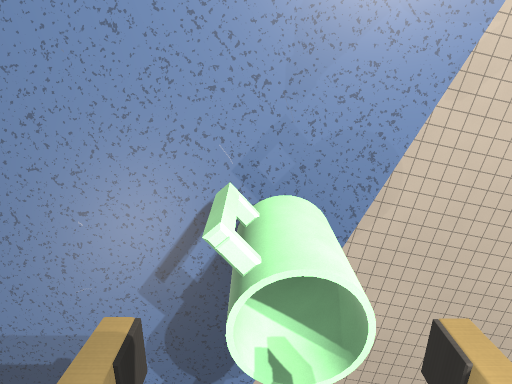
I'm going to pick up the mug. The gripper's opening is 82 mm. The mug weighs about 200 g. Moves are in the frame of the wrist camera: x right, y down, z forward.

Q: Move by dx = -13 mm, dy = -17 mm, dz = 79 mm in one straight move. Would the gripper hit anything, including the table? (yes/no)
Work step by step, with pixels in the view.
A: Path of the gripper's tip: (286, 345) to (248, 243)
Height above the table: 141 mm to 60 mm
After 48 mm, a finger hits the mug at (353, 283).
Answer: yes
